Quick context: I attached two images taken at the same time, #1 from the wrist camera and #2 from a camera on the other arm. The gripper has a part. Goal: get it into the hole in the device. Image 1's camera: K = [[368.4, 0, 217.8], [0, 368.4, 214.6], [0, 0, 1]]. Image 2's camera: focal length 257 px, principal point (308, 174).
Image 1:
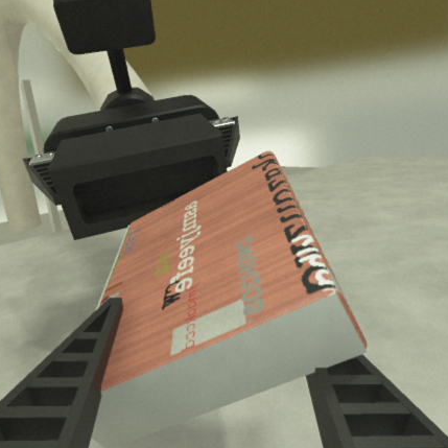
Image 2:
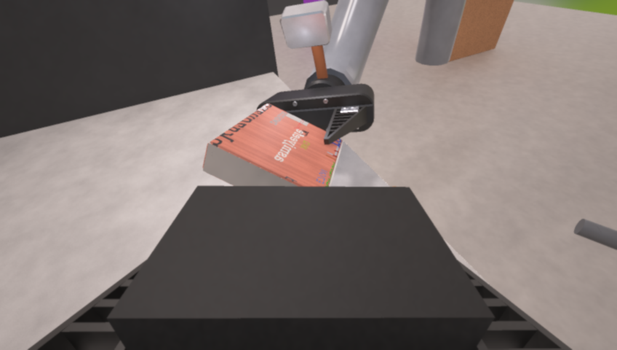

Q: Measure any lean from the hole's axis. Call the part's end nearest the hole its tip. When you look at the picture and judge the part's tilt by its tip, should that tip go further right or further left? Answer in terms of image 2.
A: The tip should go further right.
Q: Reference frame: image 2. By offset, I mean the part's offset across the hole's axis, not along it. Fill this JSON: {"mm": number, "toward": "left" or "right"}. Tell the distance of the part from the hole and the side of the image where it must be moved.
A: {"mm": 24.3, "toward": "right"}
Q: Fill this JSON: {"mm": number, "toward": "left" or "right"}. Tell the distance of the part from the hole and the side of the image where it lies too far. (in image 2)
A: {"mm": 24.3, "toward": "left"}
